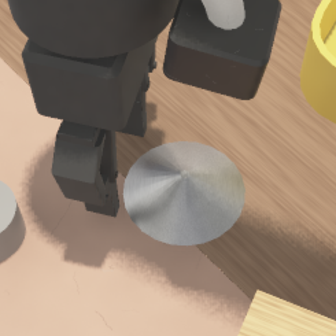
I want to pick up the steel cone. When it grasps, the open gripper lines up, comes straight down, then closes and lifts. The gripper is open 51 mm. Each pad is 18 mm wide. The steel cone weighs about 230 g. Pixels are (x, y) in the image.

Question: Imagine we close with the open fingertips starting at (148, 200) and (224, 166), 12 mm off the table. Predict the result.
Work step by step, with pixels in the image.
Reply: Way in: clear.
The fingers overlap it by 7 mm from their tips.
They meet a corner or a slope.
That's too steep for friction to hold.
Answer: It slips out of the fingers as they lift.
